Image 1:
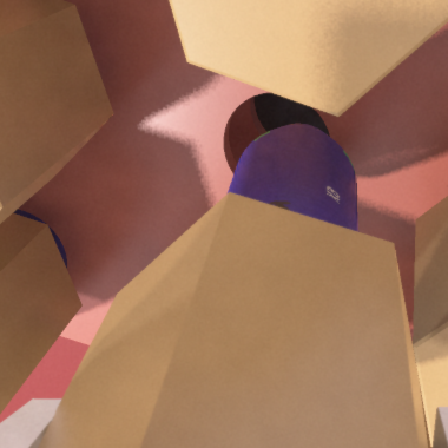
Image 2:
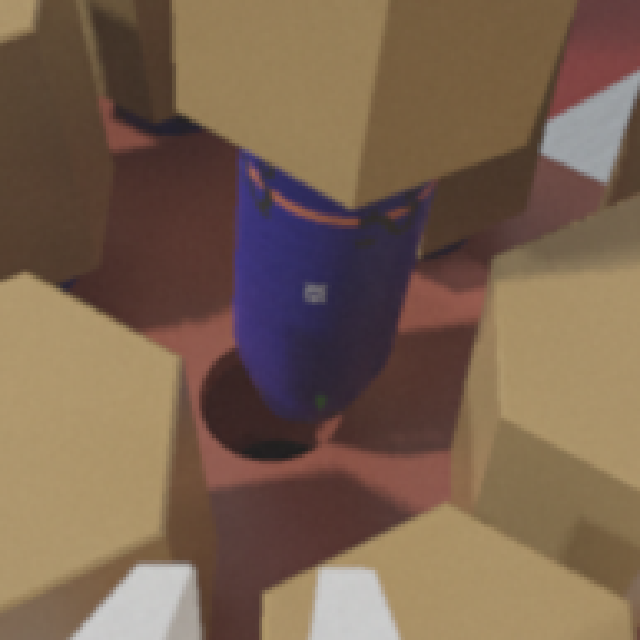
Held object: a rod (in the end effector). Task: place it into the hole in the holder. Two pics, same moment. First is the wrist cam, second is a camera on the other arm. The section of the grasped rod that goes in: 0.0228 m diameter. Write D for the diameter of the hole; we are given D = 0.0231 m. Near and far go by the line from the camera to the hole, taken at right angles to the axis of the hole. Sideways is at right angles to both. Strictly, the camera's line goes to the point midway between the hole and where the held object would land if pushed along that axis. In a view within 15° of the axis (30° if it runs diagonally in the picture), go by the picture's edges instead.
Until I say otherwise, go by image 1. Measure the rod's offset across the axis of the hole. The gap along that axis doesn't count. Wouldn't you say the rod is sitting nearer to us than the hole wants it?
Yes
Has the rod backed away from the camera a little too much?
No
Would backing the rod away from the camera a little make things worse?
No
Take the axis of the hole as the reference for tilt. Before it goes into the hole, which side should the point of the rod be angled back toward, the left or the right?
It should be angled back toward the right.
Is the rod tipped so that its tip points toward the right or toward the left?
Its tip points toward the left.
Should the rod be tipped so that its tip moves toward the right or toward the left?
Its tip should move toward the right.
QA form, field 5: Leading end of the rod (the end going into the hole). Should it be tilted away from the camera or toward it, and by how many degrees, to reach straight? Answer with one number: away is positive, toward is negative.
-2.2°
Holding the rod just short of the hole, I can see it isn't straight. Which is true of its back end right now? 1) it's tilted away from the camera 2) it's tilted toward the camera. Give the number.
2
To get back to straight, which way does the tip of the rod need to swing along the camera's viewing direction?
Toward the camera
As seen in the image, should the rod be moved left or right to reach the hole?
Left
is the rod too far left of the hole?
no
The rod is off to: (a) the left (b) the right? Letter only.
b
